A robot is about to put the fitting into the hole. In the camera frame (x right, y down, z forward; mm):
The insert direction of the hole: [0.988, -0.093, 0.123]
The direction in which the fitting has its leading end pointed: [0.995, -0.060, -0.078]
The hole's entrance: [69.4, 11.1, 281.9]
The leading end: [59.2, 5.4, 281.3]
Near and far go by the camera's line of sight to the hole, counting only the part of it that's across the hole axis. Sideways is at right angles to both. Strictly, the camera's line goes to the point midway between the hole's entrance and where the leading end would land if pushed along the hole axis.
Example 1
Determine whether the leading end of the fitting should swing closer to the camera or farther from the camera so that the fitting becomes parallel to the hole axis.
Farther

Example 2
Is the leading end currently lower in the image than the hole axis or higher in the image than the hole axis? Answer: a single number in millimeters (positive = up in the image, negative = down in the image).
6.7

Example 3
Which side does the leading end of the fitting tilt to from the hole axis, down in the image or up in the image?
Down
